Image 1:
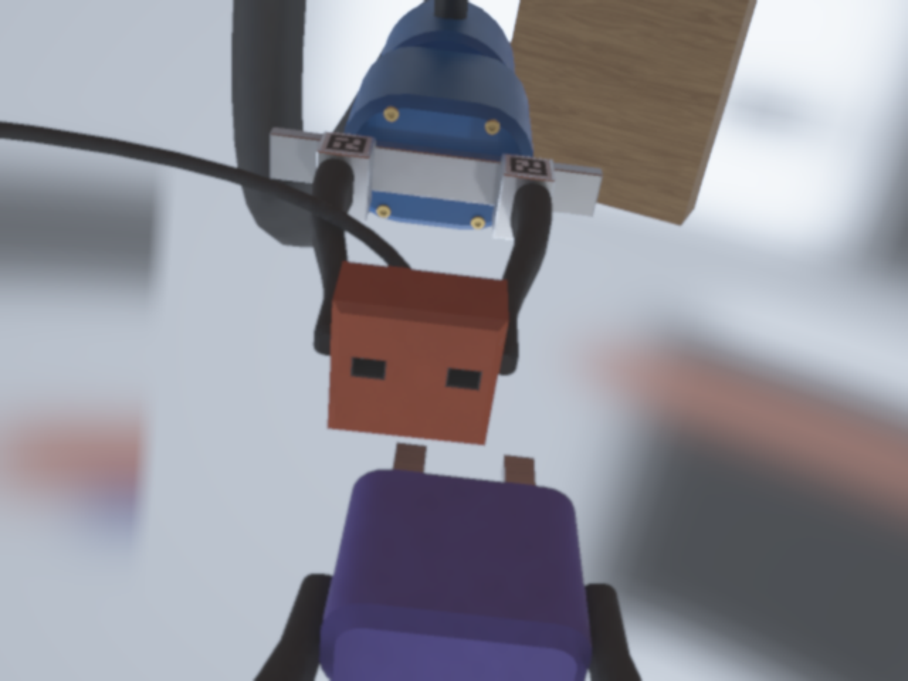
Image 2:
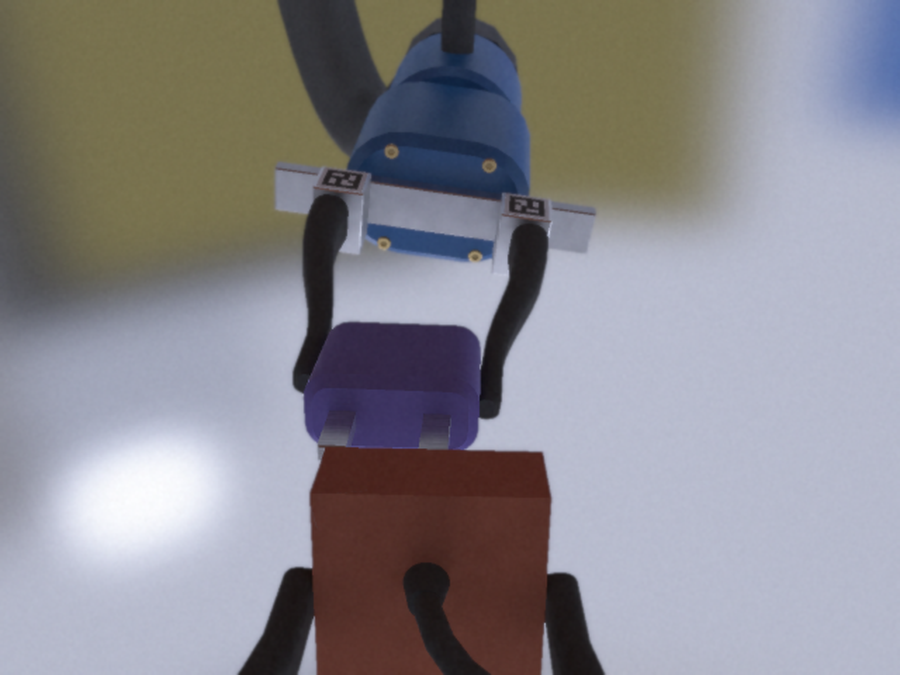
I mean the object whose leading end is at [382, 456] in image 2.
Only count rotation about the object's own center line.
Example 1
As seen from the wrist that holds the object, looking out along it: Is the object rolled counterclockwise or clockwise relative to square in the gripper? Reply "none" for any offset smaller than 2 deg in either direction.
Clockwise
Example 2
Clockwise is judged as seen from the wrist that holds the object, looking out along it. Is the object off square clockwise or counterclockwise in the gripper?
Clockwise
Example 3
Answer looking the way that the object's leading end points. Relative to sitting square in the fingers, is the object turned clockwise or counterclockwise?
Clockwise
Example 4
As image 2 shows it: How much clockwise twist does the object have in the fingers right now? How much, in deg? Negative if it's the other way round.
-6
